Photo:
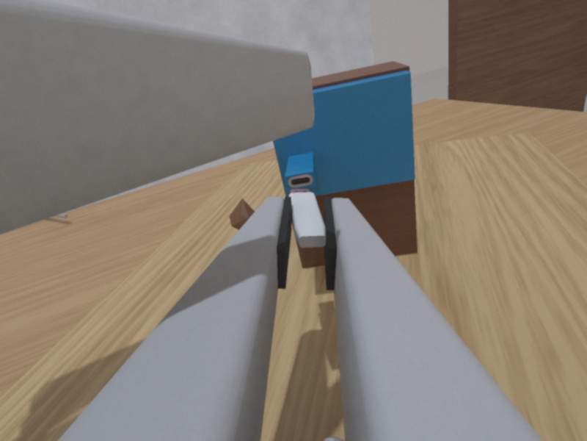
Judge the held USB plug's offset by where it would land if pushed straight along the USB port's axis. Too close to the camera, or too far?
Too far.
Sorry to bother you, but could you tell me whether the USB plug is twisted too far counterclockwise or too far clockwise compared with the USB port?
Clockwise
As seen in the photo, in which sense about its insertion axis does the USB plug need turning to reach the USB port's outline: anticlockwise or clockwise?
anticlockwise
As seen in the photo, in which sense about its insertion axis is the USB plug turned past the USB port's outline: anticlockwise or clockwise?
clockwise
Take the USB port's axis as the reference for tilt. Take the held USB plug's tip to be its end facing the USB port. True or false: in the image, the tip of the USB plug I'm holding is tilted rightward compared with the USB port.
False
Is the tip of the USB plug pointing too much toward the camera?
No
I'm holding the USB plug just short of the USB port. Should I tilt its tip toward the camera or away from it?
Toward the camera.
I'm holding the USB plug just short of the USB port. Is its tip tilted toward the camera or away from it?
Away from the camera.
